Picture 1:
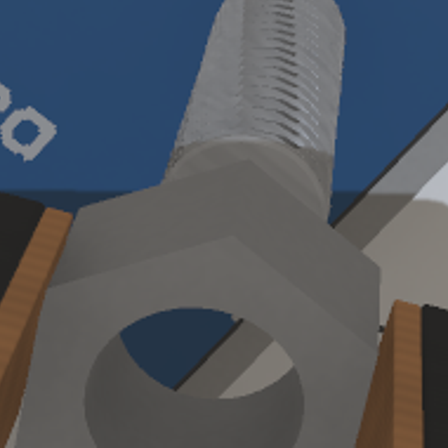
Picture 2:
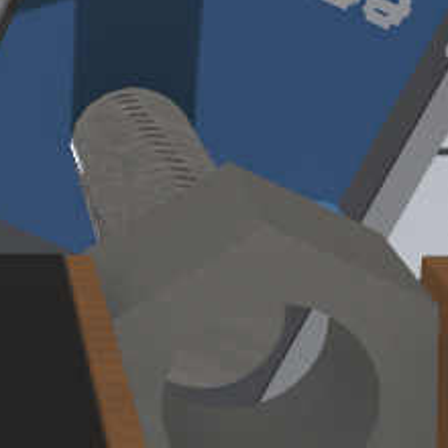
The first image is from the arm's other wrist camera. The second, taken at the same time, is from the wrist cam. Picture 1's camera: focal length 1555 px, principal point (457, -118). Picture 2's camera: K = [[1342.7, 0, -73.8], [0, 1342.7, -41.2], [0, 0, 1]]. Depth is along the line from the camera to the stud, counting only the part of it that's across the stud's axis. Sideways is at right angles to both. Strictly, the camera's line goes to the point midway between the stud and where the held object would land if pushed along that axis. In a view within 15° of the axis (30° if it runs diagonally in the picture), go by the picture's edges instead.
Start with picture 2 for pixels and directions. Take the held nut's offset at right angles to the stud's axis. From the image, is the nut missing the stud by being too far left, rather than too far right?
No
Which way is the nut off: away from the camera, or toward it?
toward
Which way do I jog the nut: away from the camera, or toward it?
away
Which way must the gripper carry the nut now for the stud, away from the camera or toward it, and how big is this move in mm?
Away from the camera, 3.0 mm.
